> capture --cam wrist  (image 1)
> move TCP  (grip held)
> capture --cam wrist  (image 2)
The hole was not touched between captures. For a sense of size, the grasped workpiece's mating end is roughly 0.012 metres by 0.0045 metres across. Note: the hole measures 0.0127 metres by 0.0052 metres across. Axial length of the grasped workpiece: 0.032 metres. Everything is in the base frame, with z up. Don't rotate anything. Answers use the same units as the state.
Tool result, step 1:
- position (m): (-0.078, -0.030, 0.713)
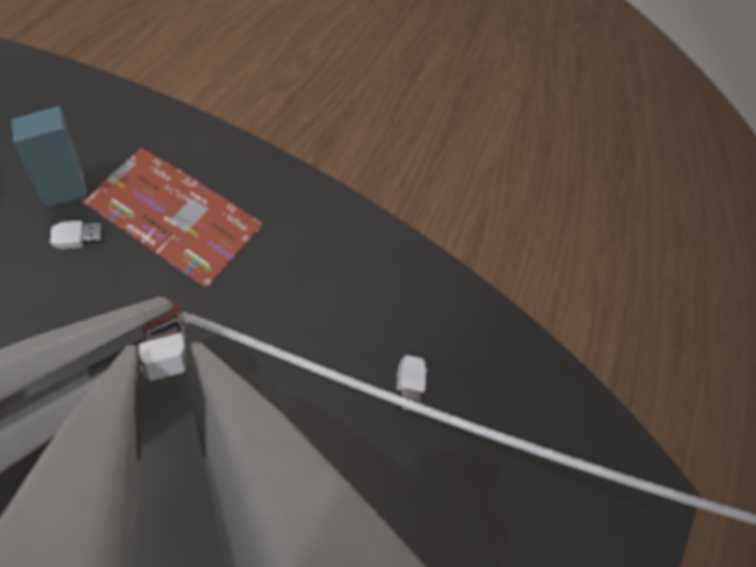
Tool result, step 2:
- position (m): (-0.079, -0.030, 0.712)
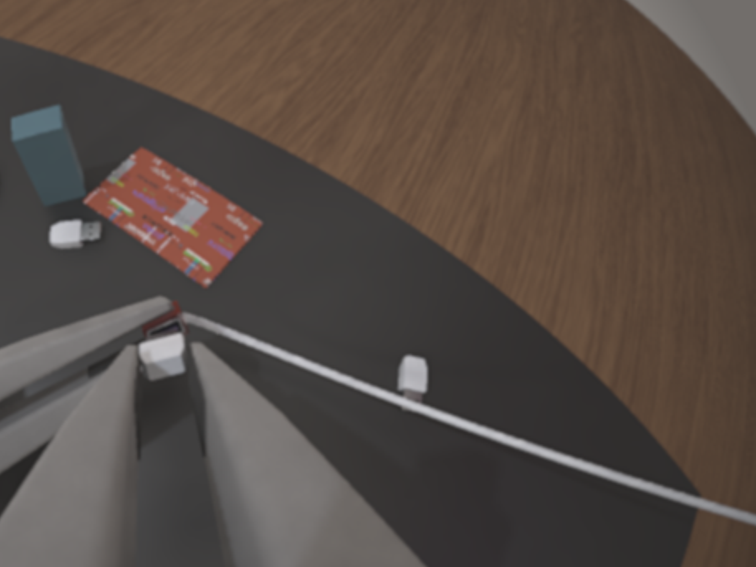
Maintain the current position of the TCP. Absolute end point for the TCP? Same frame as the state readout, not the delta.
(-0.079, -0.030, 0.712)
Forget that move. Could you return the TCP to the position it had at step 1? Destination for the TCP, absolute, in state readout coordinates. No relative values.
(-0.078, -0.030, 0.713)
